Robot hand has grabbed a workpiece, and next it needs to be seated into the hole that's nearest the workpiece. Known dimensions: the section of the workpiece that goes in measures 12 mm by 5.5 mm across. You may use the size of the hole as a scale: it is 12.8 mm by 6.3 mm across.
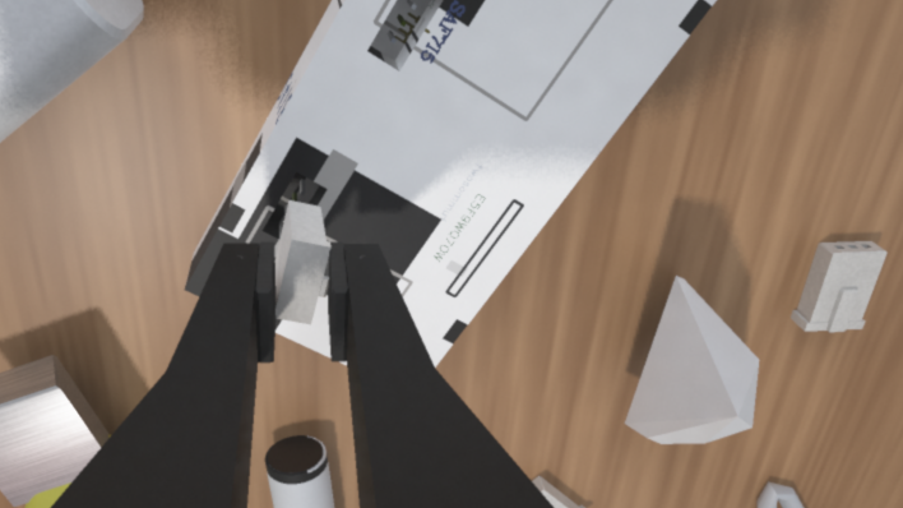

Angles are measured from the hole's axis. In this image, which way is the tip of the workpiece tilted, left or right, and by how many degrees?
Left, 2 degrees
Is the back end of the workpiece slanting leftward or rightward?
It slants rightward.
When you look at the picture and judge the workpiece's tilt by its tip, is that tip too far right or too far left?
The tip is too far left.
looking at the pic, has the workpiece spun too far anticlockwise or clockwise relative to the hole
anticlockwise
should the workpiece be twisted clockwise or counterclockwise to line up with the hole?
clockwise
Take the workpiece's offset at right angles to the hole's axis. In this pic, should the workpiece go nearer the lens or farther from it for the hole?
Nearer
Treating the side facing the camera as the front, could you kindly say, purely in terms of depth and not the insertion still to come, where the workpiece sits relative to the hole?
Behind it
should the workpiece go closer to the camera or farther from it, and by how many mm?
closer to the camera, 2.1 mm
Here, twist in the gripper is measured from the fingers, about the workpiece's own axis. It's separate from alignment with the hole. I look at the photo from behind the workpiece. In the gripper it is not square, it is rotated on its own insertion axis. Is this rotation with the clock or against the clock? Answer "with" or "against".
with
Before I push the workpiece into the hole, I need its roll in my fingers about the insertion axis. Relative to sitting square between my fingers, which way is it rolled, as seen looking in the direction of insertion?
Clockwise
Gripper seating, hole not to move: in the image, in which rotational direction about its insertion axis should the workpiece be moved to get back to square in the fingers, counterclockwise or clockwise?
Counterclockwise
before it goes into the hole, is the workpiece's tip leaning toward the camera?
no
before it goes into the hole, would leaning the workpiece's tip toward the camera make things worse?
no
